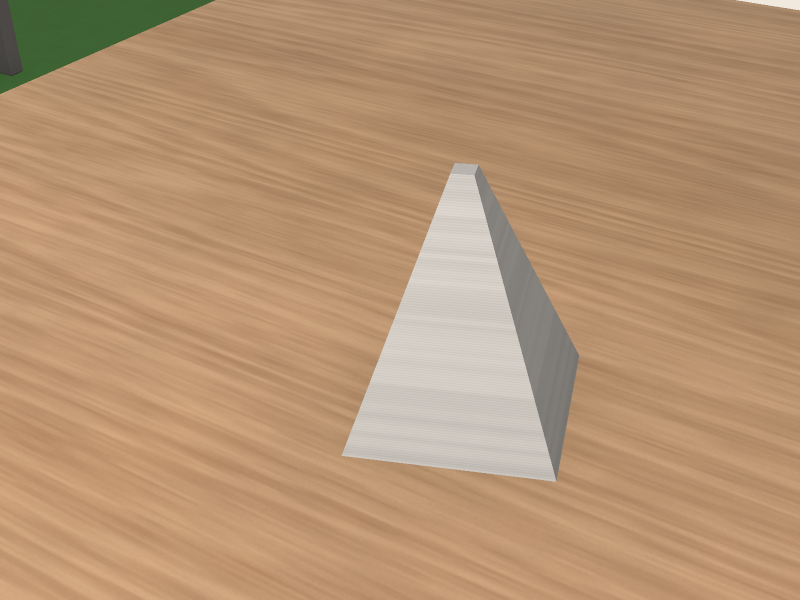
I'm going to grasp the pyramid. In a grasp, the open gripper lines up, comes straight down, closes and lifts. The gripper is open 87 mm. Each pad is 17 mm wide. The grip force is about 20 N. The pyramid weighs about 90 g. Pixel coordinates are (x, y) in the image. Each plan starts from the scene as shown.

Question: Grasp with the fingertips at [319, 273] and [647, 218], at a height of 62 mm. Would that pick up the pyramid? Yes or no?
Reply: No

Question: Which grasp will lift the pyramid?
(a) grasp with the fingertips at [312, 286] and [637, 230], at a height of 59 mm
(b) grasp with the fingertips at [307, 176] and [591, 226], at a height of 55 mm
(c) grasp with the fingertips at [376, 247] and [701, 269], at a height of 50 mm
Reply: (c)

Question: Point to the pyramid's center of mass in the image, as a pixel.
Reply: [466, 343]

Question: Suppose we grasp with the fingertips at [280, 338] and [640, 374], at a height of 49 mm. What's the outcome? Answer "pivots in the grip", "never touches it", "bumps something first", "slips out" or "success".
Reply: never touches it

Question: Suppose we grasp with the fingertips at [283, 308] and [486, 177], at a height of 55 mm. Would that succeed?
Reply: No

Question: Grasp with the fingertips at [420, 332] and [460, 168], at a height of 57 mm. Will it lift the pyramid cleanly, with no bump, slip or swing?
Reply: Yes

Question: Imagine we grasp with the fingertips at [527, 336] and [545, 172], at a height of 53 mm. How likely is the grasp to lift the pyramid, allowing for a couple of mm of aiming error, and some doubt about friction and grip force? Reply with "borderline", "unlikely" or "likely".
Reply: borderline

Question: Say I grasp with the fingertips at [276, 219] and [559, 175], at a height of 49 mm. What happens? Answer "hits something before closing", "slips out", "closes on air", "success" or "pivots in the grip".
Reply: closes on air
